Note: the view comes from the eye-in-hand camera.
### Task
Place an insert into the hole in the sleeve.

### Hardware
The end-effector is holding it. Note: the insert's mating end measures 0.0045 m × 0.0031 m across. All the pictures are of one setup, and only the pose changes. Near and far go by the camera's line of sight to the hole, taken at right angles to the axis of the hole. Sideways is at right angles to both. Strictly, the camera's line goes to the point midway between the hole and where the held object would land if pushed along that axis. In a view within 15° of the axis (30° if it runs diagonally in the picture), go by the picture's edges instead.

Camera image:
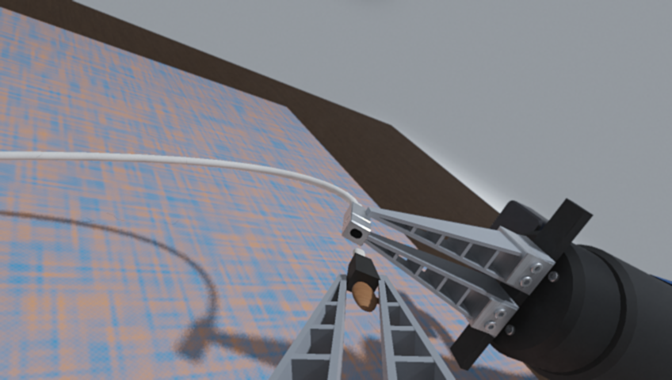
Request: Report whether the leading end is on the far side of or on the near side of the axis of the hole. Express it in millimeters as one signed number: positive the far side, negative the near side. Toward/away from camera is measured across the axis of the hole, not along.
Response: 0.8
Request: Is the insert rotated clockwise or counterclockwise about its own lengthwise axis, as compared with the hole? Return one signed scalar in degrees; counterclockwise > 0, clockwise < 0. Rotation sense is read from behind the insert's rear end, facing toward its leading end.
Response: 4
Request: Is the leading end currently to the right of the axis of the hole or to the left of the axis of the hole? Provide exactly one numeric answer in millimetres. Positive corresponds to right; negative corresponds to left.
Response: 1.2
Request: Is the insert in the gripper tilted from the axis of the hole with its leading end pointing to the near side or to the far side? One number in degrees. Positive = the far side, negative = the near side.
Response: -3
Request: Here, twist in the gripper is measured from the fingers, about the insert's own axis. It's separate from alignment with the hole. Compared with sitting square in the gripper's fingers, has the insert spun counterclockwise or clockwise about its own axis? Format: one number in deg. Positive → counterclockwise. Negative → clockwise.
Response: -26
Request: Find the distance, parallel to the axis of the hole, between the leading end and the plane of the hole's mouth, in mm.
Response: 15.5 mm

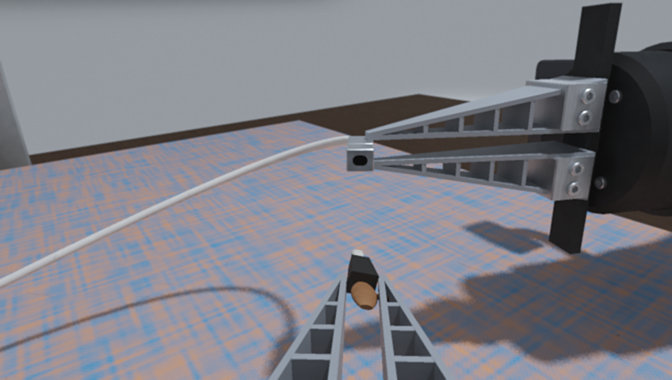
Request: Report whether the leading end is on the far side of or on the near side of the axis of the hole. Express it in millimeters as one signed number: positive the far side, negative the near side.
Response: 34.4
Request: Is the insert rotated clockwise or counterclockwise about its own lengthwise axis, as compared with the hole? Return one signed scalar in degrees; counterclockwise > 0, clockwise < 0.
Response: -13
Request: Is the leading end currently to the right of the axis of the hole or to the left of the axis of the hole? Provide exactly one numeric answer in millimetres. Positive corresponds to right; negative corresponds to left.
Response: -0.2
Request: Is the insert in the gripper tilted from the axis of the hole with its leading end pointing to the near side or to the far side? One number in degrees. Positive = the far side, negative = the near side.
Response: 0
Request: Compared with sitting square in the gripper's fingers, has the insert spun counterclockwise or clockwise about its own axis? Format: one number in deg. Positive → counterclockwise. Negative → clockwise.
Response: -13
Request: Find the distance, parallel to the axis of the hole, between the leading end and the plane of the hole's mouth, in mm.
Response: Can't tell exactly from nearly end-on: about 0 to 4 mm. A look from the side would help.

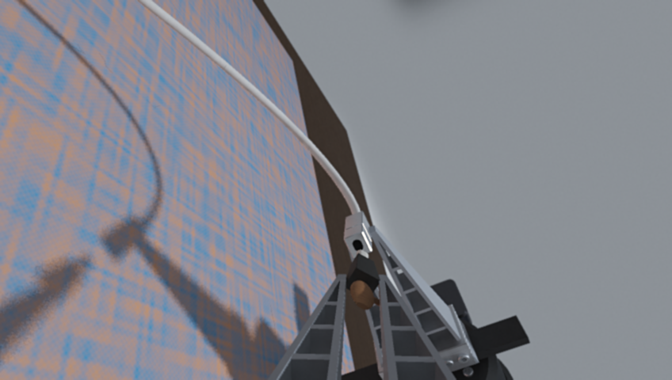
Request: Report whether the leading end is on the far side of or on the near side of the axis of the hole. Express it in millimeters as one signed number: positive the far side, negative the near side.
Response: -0.7
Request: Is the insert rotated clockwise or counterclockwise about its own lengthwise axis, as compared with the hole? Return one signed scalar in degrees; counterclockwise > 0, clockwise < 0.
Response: 36
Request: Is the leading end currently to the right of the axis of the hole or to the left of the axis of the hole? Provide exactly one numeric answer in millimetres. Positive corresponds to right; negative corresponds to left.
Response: 1.6
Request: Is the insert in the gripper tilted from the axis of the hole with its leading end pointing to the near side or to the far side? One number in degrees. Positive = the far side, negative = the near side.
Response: 0
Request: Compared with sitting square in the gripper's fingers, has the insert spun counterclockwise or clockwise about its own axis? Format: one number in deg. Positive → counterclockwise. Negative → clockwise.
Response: -30
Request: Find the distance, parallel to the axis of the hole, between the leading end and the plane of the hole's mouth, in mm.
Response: 9.5 mm

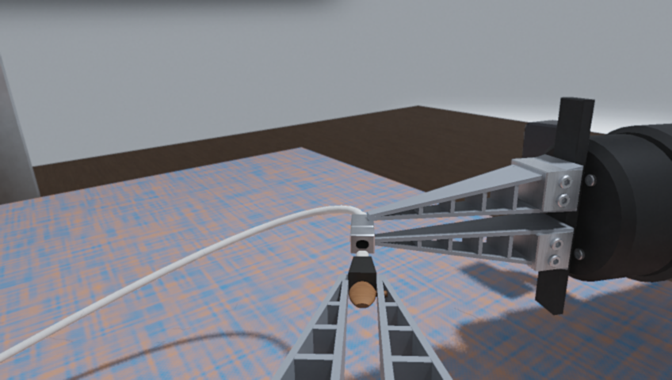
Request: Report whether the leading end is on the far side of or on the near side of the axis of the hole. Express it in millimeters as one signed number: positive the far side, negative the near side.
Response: 0.0
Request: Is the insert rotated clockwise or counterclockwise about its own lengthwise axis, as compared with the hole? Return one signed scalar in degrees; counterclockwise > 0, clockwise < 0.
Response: 0
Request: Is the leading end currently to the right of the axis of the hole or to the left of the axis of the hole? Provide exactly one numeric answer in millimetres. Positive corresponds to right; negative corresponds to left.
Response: 0.0
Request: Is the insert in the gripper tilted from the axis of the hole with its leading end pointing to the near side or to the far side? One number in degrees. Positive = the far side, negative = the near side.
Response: 0
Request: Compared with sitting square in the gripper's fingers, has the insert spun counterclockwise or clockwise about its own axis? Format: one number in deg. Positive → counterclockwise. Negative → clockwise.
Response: 0
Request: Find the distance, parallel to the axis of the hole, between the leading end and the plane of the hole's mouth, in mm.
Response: 9.0 mm

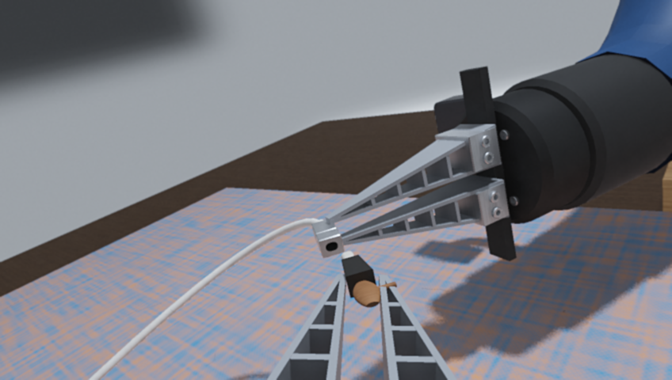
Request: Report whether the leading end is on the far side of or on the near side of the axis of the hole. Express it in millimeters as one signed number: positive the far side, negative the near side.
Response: -1.1
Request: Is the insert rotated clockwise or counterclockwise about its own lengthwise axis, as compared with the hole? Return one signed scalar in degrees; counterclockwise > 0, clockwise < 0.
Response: -1
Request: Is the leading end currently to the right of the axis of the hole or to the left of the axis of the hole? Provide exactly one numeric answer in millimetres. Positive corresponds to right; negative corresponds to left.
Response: 3.6
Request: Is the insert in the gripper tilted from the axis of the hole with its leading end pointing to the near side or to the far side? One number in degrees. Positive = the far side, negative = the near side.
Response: -3
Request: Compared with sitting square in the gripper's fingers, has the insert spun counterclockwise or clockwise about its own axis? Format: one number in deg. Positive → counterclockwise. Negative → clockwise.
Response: 11
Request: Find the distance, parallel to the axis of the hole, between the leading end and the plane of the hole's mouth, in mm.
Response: 16.9 mm

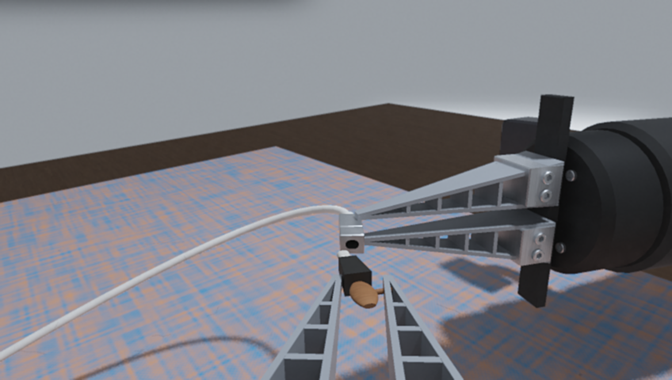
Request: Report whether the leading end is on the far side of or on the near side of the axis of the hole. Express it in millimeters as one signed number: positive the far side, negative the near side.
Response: 0.0
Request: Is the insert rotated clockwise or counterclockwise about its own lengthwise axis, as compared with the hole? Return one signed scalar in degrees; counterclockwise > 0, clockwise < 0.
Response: 0
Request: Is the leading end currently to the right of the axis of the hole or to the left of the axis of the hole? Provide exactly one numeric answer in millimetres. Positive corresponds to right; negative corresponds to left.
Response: -3.8
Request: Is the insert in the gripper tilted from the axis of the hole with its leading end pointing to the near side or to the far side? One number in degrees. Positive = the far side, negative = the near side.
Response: -2
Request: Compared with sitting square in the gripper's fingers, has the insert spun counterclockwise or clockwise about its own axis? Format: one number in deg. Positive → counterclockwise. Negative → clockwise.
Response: 0
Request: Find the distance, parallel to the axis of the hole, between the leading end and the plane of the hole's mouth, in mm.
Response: 7.8 mm

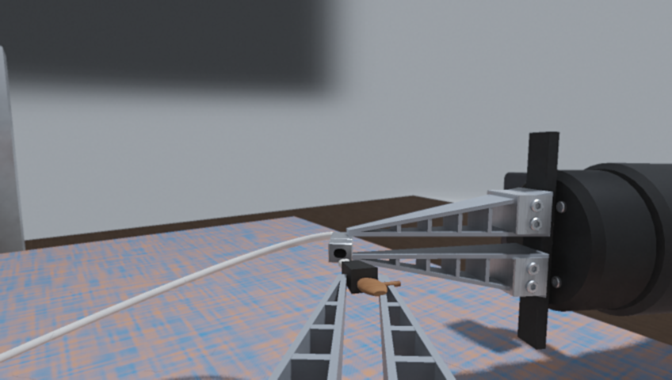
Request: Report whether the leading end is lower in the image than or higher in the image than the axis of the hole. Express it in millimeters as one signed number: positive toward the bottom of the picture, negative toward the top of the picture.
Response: 0.8
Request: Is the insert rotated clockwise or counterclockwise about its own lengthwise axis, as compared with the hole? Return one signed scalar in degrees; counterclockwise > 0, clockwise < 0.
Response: 1
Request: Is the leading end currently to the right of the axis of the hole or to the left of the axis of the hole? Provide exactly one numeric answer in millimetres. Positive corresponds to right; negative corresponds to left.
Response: 2.0
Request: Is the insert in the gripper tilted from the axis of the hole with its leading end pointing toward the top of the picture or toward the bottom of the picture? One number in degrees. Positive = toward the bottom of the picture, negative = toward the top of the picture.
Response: -1
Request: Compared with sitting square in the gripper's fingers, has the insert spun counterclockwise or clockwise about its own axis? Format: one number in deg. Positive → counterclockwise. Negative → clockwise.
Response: 0
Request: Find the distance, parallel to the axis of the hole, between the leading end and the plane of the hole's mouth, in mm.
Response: Can't tell exactly from nearly end-on: about 0 to 15 mm. A look from the side would help.

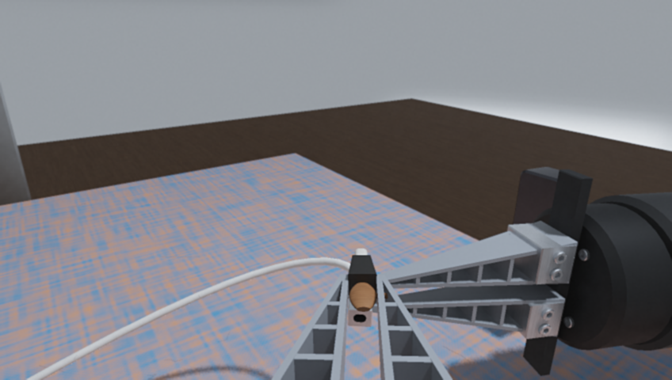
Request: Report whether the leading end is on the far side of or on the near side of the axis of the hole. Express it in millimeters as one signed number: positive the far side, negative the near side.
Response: -29.5
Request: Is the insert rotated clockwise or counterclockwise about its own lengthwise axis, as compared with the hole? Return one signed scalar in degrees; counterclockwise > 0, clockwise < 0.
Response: 3
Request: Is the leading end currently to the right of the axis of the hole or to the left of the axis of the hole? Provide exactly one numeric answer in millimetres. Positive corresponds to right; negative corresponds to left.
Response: 0.7
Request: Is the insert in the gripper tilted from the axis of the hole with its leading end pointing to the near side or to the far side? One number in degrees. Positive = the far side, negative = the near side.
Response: -2
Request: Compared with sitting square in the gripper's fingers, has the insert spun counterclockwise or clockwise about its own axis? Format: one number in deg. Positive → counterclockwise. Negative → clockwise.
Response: 0
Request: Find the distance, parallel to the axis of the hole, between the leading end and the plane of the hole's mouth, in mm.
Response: 2.5 mm
